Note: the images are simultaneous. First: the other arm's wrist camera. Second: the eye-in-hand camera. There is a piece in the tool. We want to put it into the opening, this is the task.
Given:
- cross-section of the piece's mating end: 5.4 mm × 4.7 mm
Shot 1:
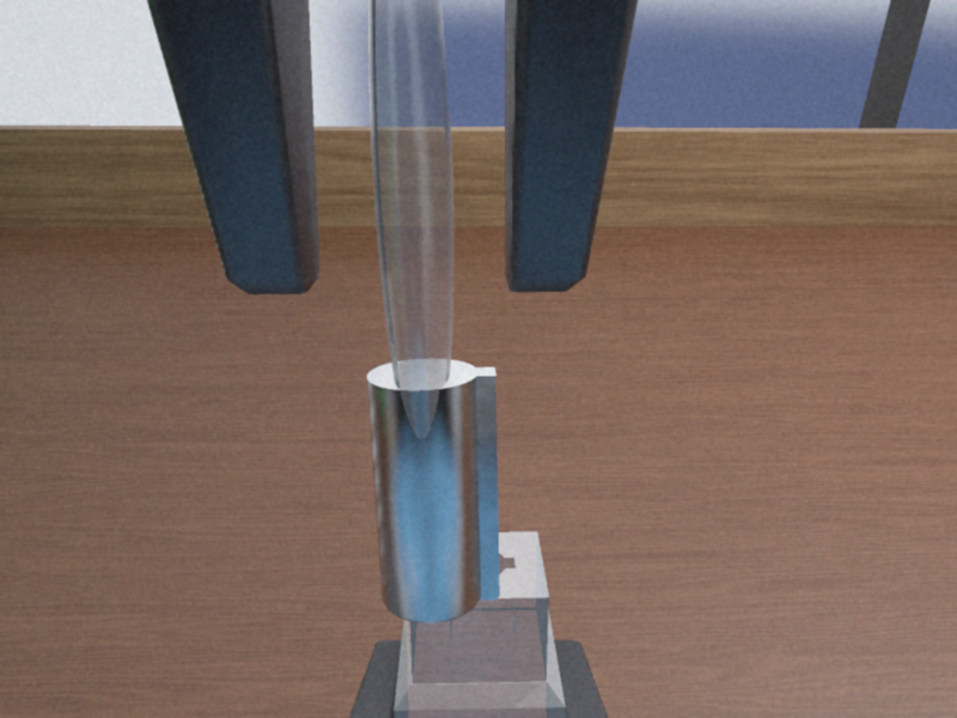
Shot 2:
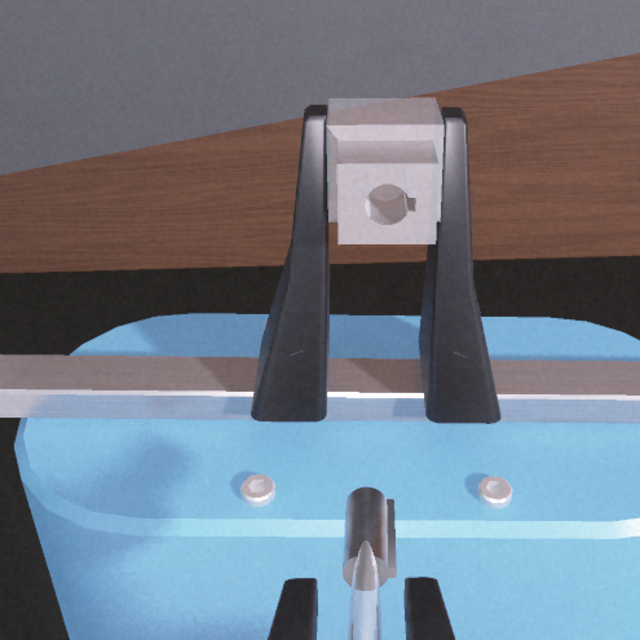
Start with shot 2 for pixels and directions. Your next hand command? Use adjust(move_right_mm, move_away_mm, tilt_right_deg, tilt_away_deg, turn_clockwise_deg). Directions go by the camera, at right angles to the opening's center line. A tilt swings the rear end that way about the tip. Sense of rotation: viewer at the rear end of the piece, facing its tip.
adjust(3.8, -28.5, 1, 3, 0)
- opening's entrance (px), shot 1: x=477, y=563
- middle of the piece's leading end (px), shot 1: x=432, y=594
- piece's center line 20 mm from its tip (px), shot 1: x=411, y=141
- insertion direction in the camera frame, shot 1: [0.00, 0.95, 0.32]
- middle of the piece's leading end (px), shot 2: x=366, y=503
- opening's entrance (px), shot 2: x=387, y=204
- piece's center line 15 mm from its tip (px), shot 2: x=365, y=607
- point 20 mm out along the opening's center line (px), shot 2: x=394, y=285
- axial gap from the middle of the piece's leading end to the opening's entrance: 18 mm
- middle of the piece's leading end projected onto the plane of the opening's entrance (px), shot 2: x=365, y=408
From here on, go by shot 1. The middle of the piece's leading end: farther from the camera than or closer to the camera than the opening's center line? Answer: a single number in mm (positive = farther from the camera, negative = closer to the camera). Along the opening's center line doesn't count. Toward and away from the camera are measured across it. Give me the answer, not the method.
-29
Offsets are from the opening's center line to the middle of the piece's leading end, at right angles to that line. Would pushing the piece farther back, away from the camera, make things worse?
No
